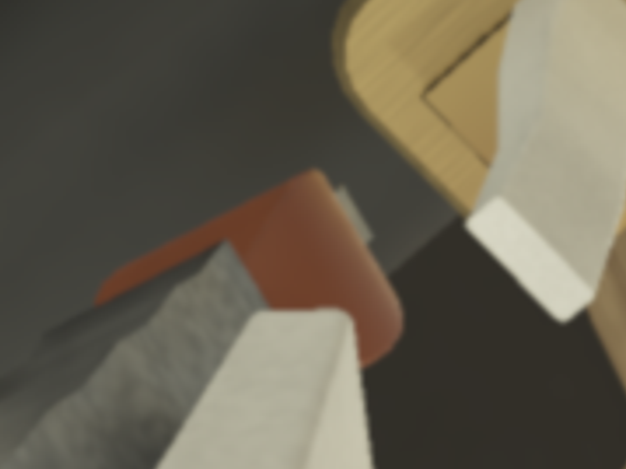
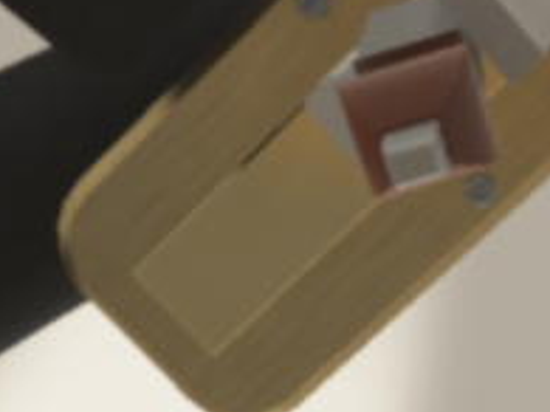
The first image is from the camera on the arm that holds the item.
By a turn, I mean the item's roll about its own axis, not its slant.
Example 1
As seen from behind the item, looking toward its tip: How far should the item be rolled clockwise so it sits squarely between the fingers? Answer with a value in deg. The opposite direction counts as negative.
26

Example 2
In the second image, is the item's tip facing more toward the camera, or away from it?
Toward

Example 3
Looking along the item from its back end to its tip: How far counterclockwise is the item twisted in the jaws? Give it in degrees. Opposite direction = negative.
26
